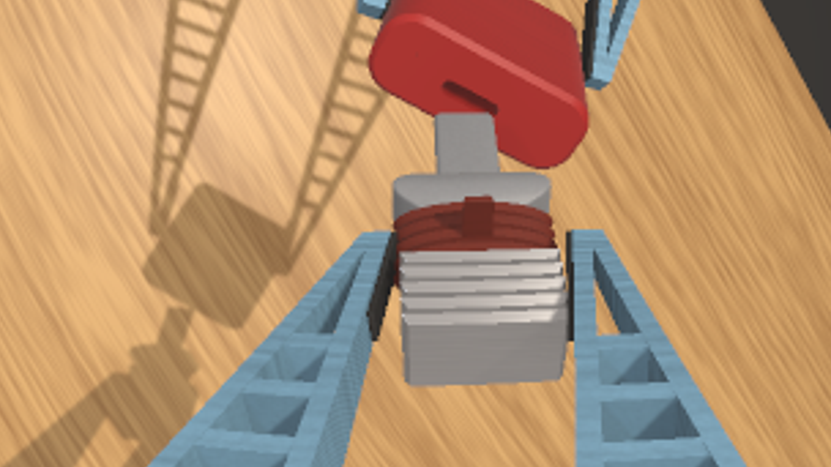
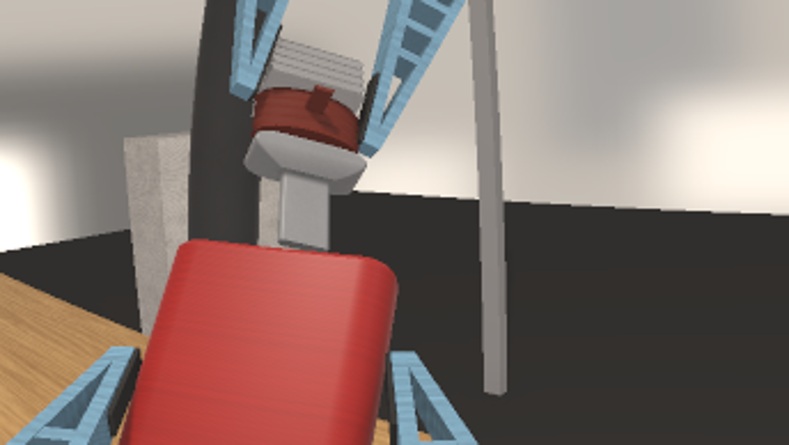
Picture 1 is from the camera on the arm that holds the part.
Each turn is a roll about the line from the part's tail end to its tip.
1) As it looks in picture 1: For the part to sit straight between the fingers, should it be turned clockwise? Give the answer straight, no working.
No
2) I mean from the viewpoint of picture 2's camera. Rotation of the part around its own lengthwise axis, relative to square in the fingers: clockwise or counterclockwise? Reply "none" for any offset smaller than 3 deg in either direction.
Counterclockwise
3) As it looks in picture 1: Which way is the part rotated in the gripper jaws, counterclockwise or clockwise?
Clockwise
